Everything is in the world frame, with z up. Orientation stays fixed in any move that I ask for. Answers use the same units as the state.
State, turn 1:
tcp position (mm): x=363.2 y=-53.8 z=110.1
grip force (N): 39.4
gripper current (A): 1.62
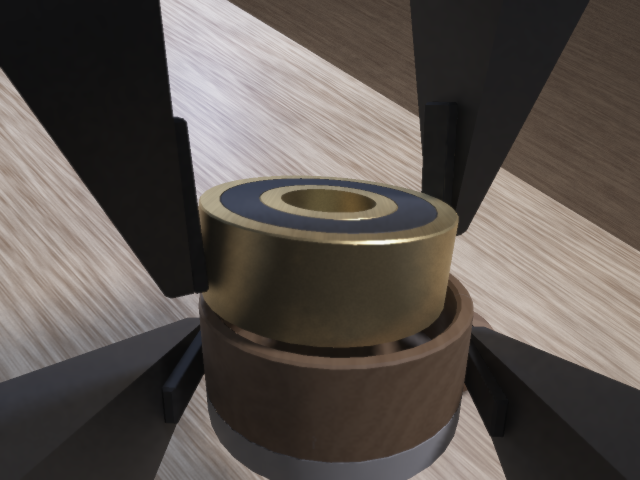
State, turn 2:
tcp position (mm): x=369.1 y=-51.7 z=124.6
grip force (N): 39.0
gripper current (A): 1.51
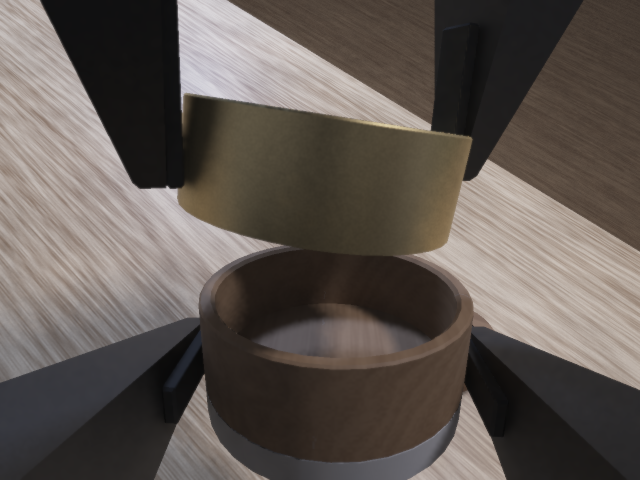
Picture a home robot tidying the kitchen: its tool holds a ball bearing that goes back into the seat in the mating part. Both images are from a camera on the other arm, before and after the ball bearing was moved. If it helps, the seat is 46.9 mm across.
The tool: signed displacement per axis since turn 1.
x=5.9 y=2.1 z=14.5
